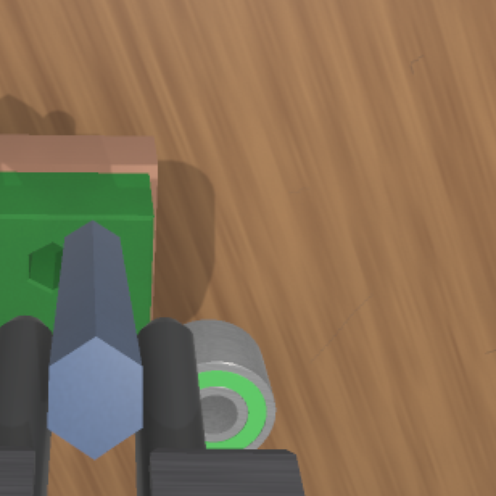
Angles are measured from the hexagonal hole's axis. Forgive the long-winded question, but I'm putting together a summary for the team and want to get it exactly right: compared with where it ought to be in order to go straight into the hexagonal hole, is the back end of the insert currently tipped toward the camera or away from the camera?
Toward

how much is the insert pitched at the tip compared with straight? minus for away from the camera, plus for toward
-24°

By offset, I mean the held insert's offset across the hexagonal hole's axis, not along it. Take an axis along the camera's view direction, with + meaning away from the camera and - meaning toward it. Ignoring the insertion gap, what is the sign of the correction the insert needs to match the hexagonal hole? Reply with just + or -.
+

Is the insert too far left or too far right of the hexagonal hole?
right
